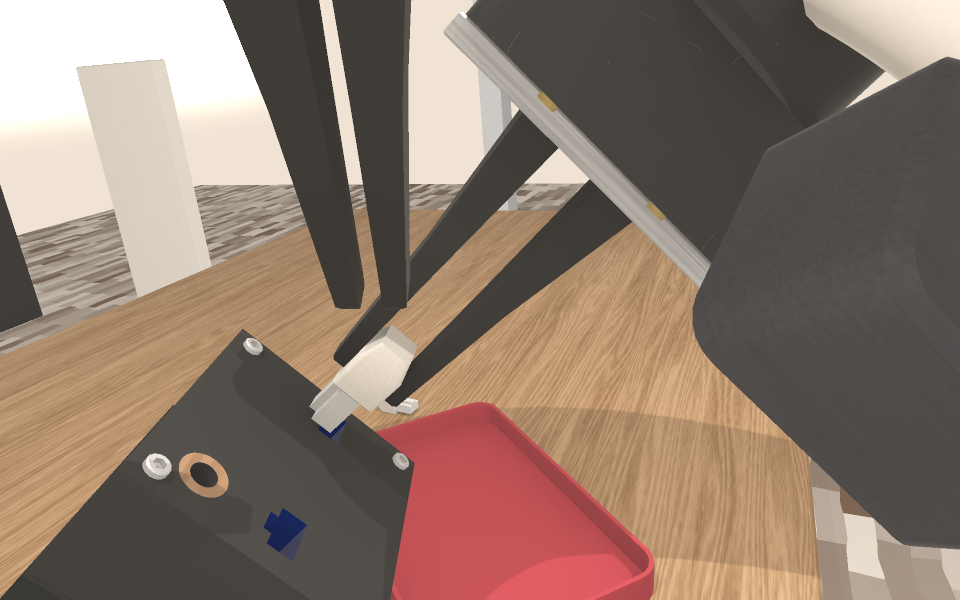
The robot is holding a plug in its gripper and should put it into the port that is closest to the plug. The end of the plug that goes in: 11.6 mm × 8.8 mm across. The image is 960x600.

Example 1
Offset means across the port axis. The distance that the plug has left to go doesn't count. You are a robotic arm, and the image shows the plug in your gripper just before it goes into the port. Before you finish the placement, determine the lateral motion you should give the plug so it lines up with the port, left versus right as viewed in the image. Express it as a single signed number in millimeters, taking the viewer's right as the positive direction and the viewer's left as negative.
+3.6 mm

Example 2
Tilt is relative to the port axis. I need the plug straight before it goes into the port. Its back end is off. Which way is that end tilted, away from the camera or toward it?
Toward the camera.

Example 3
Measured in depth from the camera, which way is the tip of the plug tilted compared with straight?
Away from the camera

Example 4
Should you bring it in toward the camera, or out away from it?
Out away from it

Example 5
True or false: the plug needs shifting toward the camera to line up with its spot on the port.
False

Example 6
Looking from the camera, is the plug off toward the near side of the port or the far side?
Near side
